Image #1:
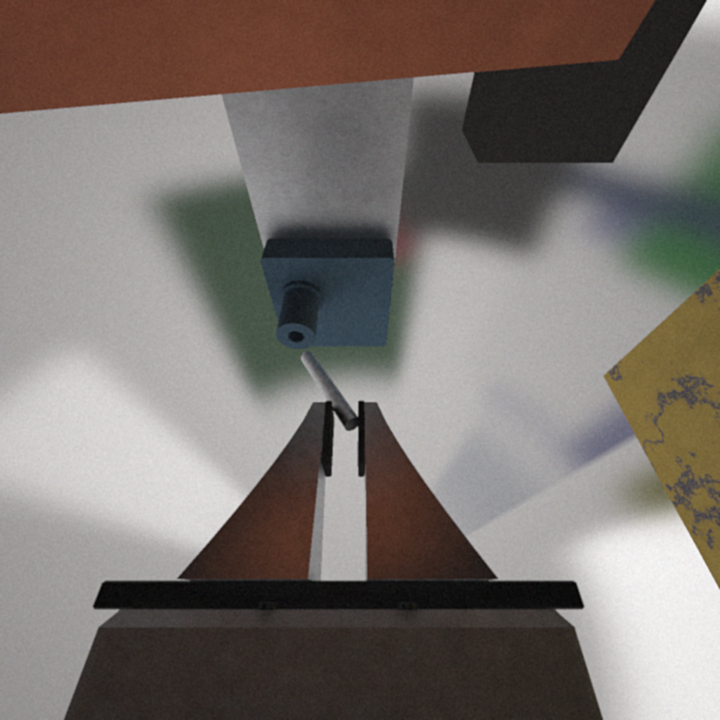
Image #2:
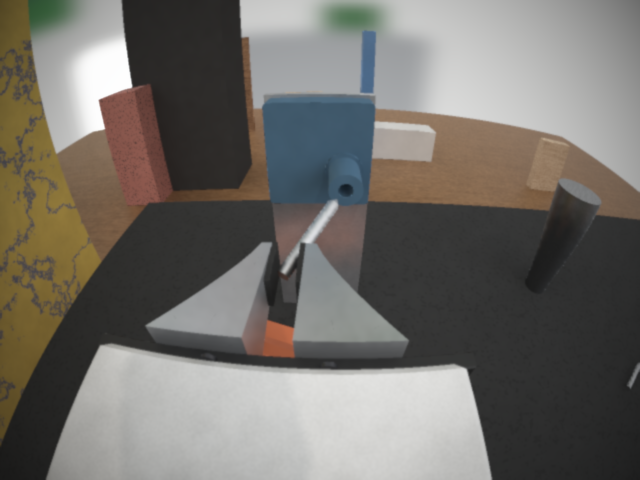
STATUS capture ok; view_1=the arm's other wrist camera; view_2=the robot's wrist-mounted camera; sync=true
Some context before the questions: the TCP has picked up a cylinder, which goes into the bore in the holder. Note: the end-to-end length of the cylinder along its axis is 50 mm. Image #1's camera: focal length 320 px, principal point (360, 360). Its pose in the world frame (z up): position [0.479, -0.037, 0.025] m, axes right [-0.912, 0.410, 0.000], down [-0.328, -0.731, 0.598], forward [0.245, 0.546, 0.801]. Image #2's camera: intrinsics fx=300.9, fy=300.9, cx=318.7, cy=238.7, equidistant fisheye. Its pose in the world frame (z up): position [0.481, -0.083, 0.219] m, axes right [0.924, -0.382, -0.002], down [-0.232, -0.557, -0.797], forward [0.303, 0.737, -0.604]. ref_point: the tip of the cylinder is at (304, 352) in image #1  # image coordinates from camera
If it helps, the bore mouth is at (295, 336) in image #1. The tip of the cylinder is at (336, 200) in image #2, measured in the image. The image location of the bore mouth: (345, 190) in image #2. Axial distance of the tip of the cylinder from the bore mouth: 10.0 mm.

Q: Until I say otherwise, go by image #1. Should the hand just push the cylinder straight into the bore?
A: Not yet. Tilt the cylinder's tail end 23 deg left and 23 deg away from the camera, pivoting on its leading end. Shift the cylinder 5 mm left and 1 mm away from the camera. Then guide it straight in.
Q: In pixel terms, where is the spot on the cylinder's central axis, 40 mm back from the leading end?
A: (340, 406)
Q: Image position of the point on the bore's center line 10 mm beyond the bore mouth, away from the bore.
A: (293, 353)
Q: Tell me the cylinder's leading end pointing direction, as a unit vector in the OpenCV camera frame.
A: [-0.46, -0.53, 0.71]
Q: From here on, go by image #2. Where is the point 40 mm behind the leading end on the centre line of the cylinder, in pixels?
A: (294, 258)
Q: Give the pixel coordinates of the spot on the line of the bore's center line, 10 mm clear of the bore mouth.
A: (346, 200)
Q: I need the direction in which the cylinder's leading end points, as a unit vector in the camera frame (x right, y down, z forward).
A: [0.49, -0.71, 0.51]
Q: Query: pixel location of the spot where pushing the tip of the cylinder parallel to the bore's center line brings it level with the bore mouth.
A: (336, 191)
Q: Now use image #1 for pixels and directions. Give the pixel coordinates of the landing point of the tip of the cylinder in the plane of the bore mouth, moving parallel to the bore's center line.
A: (306, 336)
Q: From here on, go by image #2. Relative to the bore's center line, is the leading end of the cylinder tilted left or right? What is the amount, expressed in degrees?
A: Right, 29 deg
